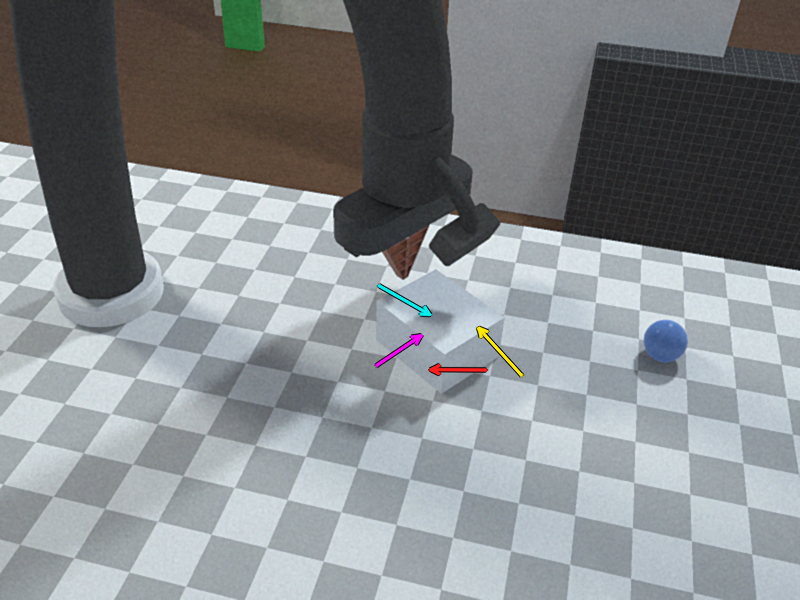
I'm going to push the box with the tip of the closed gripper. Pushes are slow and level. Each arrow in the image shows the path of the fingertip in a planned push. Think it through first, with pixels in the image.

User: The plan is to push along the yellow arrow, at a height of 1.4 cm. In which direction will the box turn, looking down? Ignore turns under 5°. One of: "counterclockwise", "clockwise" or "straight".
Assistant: Center of mass: [438, 329]
Path: [521, 375] to [478, 328]
Looking along the push, its line passes 3.5 cm right of the center of mass.
Pushing on the right turns it counterclockwise.
Answer: counterclockwise
